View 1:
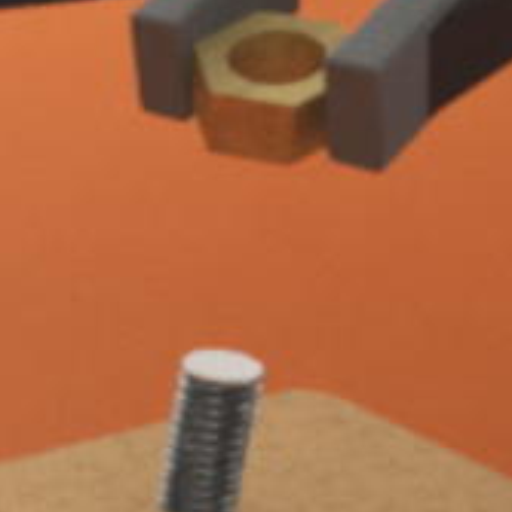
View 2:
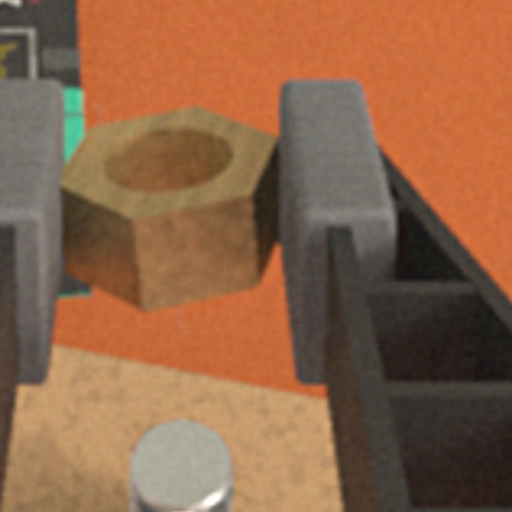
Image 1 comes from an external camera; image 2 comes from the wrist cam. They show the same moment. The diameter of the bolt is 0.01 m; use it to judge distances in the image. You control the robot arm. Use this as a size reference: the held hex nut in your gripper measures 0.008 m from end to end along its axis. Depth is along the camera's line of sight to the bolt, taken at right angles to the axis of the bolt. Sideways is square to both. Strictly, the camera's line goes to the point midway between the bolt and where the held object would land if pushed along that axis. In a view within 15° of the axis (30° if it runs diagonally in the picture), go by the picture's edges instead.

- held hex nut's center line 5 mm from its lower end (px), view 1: (274, 83)
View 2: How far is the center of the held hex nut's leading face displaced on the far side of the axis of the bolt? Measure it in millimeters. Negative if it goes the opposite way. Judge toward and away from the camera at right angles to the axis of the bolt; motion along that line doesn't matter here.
+0.6
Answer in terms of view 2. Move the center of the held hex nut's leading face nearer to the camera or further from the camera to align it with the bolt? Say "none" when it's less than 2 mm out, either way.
none
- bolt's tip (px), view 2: (181, 462)
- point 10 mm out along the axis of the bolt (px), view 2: (181, 402)
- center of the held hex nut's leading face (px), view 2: (176, 251)
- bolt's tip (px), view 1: (223, 364)
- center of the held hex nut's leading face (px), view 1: (271, 119)
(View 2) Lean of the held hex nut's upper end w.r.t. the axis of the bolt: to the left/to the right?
left
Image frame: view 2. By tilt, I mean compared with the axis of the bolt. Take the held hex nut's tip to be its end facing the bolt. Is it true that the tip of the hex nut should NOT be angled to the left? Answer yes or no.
no
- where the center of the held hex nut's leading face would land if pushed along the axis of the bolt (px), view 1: (224, 367)
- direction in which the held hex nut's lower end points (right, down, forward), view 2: [0.09, 0.92, 0.37]
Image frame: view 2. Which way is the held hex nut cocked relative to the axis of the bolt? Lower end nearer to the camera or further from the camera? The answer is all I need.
nearer
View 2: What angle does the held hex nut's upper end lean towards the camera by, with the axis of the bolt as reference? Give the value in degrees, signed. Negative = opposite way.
-21
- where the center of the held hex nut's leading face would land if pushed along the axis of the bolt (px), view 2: (176, 457)
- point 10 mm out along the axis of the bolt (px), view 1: (237, 288)
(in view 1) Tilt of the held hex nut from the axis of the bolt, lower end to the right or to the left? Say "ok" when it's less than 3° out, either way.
right
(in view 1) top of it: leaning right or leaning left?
left
